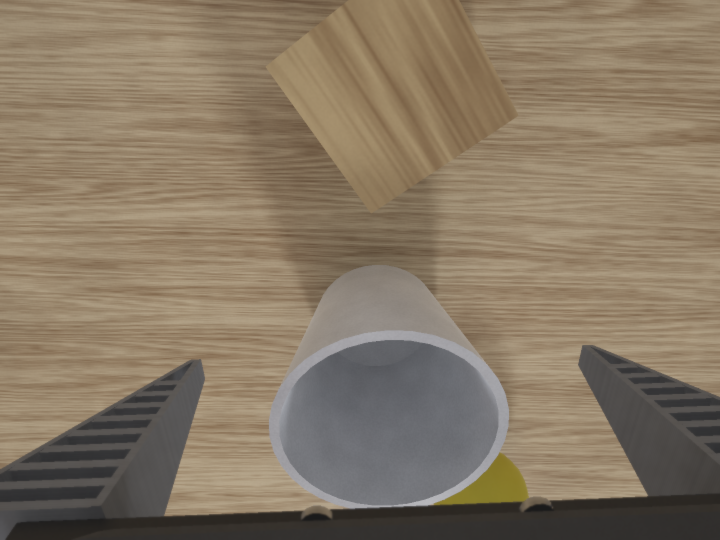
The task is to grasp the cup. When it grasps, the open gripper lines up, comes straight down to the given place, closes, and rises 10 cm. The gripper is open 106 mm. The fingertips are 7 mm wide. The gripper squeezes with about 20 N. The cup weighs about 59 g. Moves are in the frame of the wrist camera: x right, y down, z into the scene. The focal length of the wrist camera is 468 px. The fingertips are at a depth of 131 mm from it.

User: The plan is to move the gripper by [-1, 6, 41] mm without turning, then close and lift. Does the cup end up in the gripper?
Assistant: Yes.

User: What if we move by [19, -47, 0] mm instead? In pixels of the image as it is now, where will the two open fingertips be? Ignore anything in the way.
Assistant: [269, 201] and [645, 188]

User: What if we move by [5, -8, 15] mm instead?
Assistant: [234, 334] and [572, 321]

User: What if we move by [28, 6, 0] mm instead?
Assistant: [303, 388] and [679, 374]

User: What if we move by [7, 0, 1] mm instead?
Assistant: [228, 368] and [601, 354]
